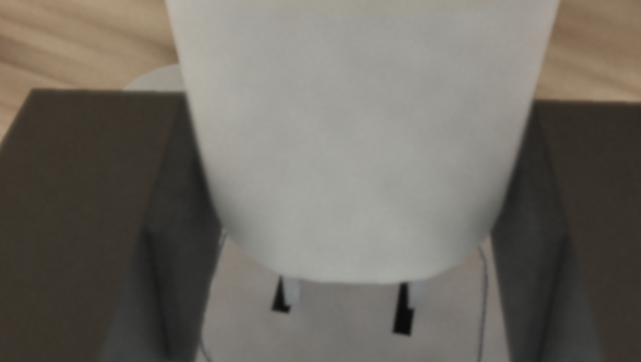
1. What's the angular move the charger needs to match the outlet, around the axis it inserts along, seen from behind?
10 degrees clockwise
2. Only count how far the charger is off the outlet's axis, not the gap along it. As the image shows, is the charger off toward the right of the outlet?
Yes
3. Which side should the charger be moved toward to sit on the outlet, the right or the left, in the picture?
left
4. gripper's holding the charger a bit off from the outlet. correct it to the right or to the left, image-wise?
to the left
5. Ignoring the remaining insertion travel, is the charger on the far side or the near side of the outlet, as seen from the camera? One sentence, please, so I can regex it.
It is on the far side.
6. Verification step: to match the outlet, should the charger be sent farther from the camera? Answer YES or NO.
NO
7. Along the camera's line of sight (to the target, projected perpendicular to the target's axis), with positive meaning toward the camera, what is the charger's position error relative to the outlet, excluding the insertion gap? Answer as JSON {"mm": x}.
{"mm": -1.4}
